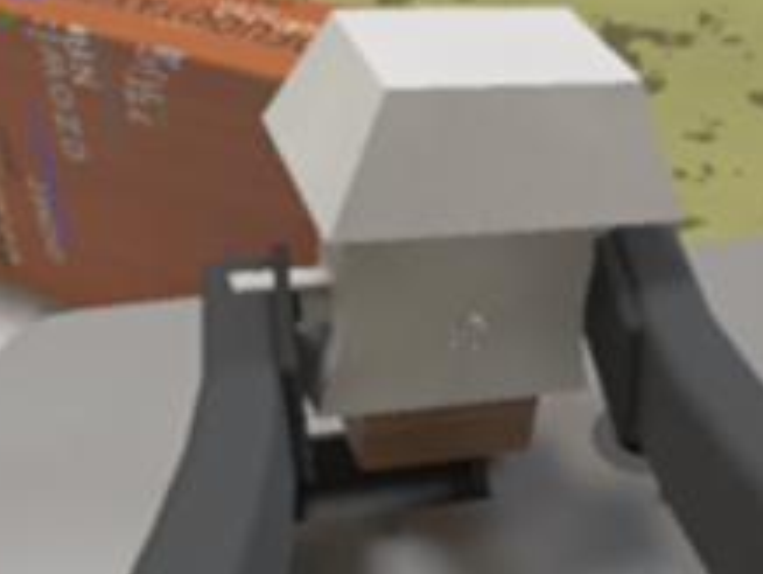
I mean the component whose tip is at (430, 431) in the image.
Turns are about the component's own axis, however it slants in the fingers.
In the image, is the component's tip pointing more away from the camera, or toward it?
away
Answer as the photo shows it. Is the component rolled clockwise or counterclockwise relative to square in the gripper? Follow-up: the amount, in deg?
counterclockwise, 11°
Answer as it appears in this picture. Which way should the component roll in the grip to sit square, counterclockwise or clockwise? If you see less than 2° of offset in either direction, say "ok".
clockwise
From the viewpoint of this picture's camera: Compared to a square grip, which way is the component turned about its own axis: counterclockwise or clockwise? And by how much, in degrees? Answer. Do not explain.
counterclockwise, 11°
